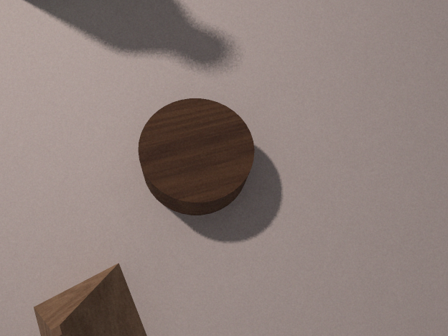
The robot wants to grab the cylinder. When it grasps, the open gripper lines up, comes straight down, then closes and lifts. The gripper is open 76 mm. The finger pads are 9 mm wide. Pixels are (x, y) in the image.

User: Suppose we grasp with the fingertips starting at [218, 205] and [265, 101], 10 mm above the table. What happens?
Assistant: A finger hits the cylinder on the way in.
